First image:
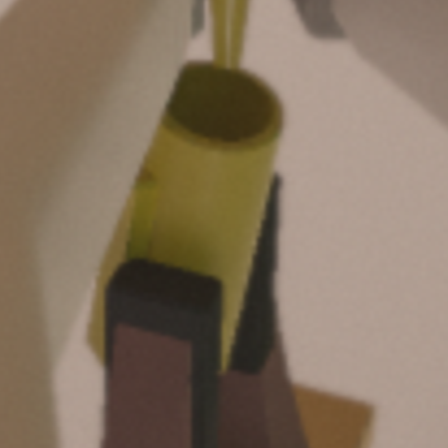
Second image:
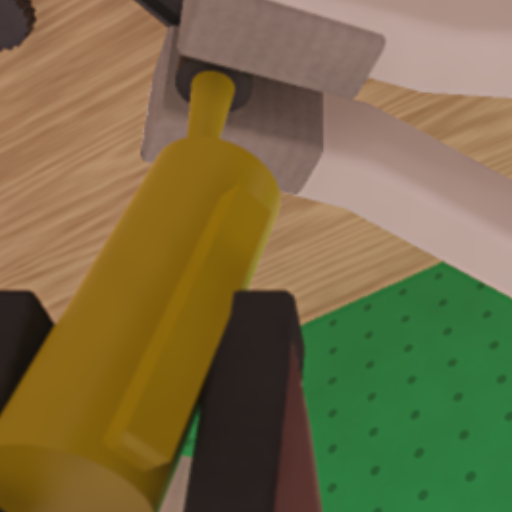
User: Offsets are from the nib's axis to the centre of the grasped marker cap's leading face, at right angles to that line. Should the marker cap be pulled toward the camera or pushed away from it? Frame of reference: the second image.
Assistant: pushed
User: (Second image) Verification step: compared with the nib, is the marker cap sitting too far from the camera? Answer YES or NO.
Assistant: NO
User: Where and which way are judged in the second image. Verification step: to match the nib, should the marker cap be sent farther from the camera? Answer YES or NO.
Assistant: YES
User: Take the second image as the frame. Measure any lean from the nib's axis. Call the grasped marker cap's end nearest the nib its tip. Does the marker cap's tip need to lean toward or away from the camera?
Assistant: It needs to lean toward the camera.
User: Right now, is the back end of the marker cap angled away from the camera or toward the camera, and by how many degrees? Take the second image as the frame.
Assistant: Toward the camera, 7 degrees
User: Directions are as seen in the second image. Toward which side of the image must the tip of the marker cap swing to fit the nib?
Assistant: Left
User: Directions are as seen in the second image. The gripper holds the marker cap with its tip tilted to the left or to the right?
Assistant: The tip is tilted to the right.
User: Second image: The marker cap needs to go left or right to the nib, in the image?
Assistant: Left
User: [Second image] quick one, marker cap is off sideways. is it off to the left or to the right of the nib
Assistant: to the right
